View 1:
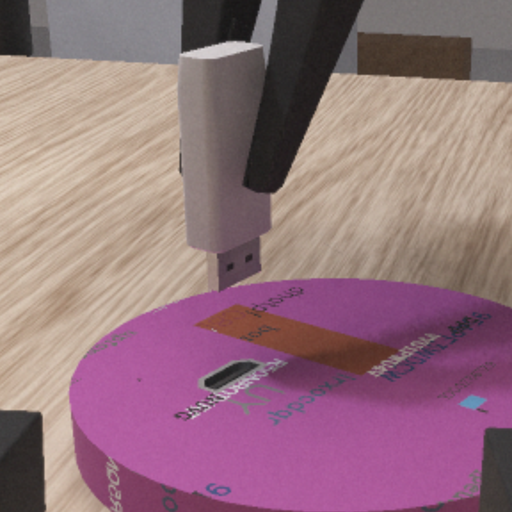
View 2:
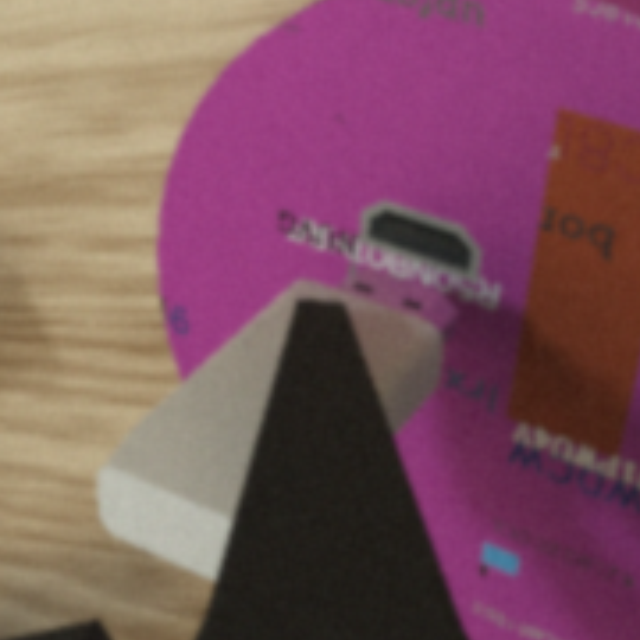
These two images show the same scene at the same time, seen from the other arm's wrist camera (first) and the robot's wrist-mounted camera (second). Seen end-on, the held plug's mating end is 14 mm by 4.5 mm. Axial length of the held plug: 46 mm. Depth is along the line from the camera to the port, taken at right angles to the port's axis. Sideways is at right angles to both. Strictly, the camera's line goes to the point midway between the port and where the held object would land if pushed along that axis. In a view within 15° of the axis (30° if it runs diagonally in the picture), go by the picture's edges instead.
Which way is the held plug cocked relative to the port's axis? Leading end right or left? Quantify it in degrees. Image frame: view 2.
0°
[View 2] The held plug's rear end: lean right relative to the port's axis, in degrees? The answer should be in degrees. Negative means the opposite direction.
0
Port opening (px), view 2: (419, 238)
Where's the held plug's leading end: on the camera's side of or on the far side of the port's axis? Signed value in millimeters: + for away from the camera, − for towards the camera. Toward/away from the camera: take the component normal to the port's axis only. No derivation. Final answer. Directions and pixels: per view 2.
-6.4
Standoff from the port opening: 17.9 mm
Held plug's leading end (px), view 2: (403, 295)
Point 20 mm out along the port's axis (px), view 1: (225, 283)
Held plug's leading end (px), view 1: (231, 280)
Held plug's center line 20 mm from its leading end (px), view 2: (316, 383)
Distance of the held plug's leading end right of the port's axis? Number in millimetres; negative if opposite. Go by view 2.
3.4
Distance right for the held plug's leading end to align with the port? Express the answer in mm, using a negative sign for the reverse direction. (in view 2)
-3.4
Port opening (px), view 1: (229, 374)
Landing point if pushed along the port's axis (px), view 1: (234, 359)
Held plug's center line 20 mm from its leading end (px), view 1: (227, 184)
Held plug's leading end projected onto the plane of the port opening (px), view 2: (467, 228)
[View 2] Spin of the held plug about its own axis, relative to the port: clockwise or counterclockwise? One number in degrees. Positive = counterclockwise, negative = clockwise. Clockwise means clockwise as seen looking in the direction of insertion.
1
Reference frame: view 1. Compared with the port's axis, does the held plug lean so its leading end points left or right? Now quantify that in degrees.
0°
